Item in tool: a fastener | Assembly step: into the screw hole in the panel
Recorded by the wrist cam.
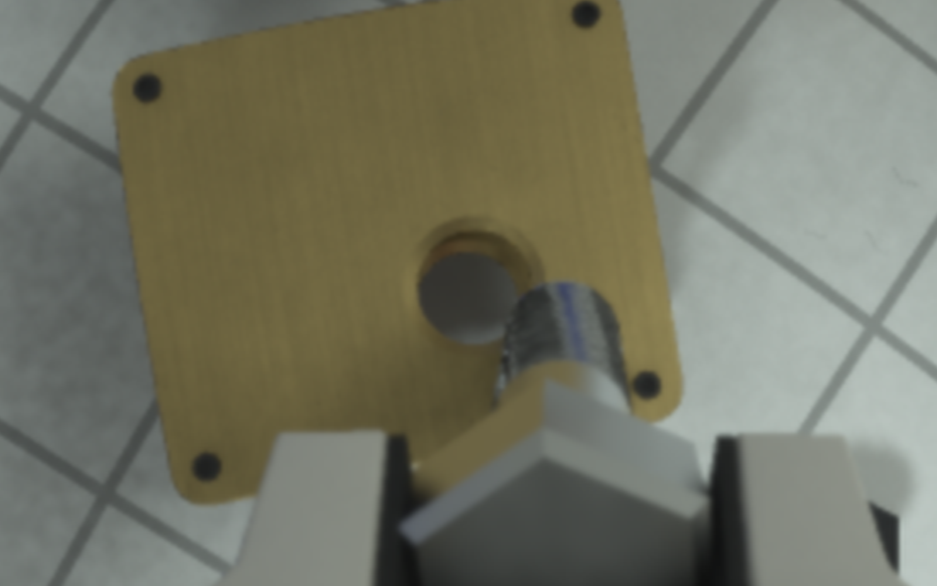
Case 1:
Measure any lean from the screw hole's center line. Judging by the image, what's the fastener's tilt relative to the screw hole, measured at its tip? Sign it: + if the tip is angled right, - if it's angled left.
6°

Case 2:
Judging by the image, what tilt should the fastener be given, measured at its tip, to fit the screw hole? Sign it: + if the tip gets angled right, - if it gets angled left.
-6°

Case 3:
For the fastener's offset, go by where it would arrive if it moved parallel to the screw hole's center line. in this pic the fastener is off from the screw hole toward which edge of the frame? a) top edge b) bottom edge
b

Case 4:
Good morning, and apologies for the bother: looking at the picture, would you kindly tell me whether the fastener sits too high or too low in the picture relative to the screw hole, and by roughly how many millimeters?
Too low, by 6.9 mm

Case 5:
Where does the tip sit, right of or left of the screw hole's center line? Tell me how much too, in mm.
11.9 mm right

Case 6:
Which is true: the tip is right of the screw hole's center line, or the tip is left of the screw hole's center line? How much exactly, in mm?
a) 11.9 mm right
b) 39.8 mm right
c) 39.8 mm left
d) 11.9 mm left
a

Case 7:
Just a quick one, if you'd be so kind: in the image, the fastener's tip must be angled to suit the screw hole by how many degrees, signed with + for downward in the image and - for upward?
+19°

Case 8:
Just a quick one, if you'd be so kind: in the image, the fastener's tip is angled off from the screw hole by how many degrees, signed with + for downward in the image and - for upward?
-19°
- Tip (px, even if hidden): [562, 332]
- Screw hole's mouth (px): [474, 285]
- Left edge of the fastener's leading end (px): [509, 331]
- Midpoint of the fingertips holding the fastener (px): [560, 511]
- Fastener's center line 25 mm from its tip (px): [561, 388]
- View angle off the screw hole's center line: 6°
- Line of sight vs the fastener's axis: 16°

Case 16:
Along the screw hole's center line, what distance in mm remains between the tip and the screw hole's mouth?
Can't tell exactly from nearly end-on: roughly 0 to 19 mm. A side view would settle it.
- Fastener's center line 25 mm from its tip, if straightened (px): [586, 320]
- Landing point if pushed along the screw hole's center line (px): [560, 333]
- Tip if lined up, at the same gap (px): [475, 283]
